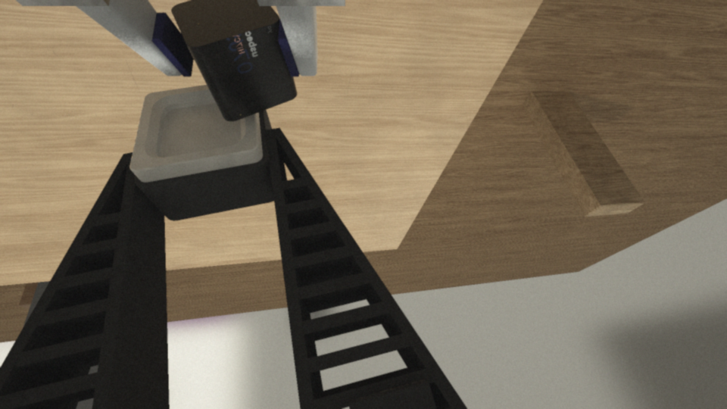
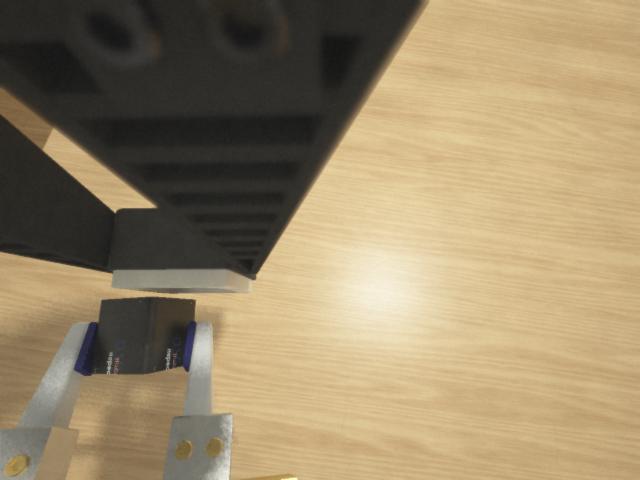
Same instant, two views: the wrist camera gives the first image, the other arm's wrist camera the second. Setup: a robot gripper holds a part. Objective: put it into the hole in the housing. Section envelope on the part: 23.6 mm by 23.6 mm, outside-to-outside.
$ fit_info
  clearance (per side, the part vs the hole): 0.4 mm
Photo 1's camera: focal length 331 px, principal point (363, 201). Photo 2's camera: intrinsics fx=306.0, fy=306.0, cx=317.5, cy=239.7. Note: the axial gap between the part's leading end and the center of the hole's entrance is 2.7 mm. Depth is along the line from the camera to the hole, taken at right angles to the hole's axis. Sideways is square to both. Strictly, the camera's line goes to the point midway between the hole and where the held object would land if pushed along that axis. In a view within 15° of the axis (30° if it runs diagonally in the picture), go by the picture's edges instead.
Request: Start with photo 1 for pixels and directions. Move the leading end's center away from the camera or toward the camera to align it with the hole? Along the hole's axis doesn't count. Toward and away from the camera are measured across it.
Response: toward
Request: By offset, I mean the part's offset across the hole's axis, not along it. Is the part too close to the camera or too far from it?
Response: Too far
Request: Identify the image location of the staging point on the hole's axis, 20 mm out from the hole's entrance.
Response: (165, 58)
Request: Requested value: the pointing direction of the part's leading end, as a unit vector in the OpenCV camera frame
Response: [0.03, 0.55, 0.84]
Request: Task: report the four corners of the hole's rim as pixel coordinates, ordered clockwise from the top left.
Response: (159, 100), (237, 88), (239, 139), (150, 154)
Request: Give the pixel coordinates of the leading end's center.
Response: (252, 88)
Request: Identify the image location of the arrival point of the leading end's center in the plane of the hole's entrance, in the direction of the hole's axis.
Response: (254, 95)
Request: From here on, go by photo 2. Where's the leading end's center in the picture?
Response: (151, 299)
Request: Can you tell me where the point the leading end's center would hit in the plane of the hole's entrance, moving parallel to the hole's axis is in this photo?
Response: (152, 292)
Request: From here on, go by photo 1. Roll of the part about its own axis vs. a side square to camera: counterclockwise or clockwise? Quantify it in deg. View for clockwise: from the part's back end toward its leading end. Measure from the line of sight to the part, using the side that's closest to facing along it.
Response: counterclockwise, 6°
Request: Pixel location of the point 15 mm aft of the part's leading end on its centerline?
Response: (235, 44)
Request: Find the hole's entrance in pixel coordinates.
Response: (197, 119)
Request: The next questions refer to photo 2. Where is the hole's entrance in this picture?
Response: (191, 290)
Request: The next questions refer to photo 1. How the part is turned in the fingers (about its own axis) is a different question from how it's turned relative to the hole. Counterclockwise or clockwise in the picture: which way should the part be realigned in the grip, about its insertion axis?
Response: clockwise
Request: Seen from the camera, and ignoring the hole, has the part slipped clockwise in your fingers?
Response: No
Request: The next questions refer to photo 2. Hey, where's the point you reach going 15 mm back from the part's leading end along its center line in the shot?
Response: (147, 342)
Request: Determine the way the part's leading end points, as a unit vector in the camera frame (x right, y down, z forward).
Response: [-0.03, -0.97, 0.25]
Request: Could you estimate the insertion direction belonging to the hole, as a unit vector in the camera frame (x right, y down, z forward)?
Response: [-0.01, -0.97, 0.22]
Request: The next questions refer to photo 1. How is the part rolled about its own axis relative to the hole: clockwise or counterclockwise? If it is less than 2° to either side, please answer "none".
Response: counterclockwise
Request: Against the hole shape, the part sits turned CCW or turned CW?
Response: CCW
